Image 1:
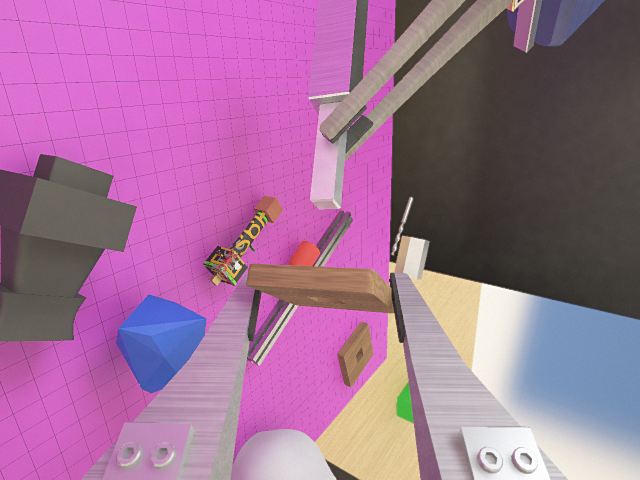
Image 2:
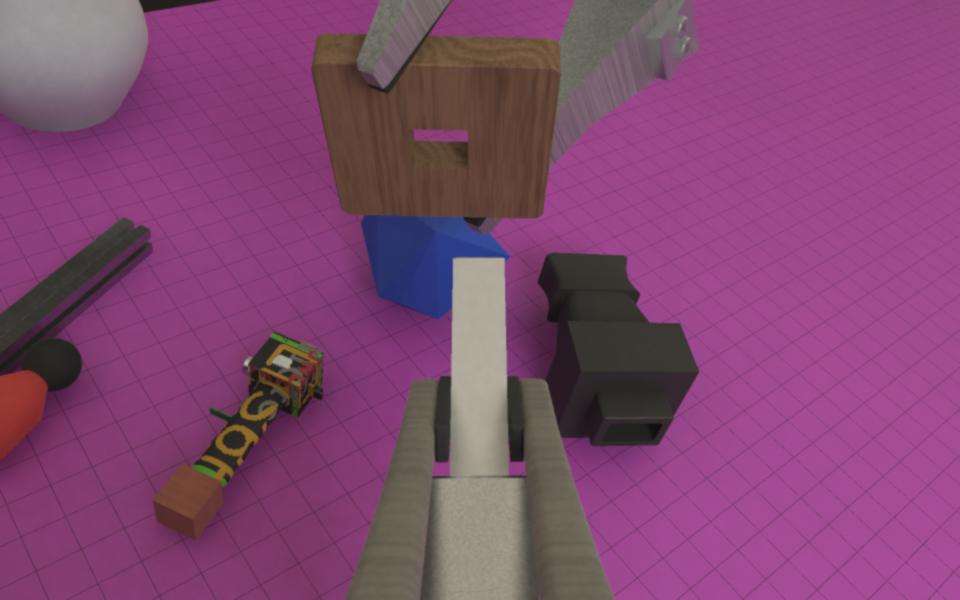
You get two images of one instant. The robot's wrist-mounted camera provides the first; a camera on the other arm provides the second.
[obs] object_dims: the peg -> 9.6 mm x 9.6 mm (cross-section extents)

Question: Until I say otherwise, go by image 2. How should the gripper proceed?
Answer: Shift the held piece 8.2 mm right and 1.0 mm away from the camera. Then slide it straight on.
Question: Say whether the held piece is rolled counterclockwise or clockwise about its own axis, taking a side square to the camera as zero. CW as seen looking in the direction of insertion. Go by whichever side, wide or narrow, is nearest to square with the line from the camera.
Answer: Clockwise
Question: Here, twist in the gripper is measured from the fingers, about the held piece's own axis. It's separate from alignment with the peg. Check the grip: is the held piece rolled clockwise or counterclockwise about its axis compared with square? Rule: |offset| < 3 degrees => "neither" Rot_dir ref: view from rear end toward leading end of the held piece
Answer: Counterclockwise
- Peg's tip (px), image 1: [325, 205]
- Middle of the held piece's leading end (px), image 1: [328, 280]
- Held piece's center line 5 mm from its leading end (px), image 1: [327, 293]
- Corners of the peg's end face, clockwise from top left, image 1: [312, 201], [332, 201], [338, 208], [319, 209]
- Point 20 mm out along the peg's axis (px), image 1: [320, 254]
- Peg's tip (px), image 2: [478, 268]
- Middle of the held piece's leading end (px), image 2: [439, 150]
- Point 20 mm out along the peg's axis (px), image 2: [478, 185]
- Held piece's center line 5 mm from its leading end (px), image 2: [440, 132]
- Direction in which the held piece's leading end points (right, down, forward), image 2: [-0.02, 0.86, -0.52]
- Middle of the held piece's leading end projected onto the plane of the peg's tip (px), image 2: [436, 265]
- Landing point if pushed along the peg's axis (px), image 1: [334, 212]
